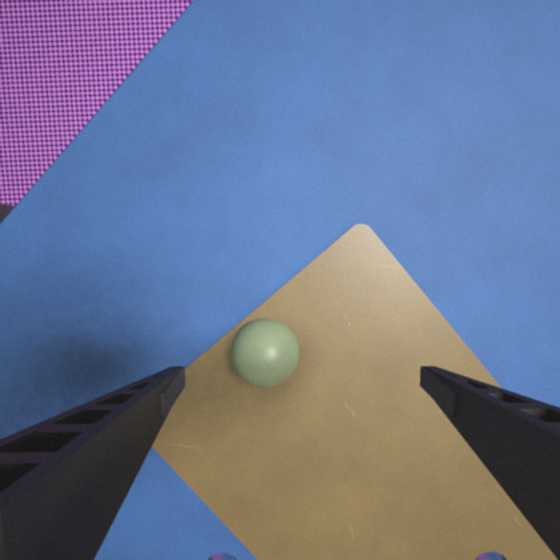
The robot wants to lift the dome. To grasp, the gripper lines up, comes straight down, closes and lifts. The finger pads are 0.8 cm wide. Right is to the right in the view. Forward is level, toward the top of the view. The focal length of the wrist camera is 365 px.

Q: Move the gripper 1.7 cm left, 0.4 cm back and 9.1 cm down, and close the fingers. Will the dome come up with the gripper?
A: No.

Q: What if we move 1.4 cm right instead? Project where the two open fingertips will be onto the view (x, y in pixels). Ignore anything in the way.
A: (220, 376) and (455, 375)

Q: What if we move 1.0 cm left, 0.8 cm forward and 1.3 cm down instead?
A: (169, 347) and (386, 346)

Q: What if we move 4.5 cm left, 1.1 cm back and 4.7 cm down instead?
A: (124, 365) and (301, 365)

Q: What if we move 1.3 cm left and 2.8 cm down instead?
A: (173, 355) and (371, 355)
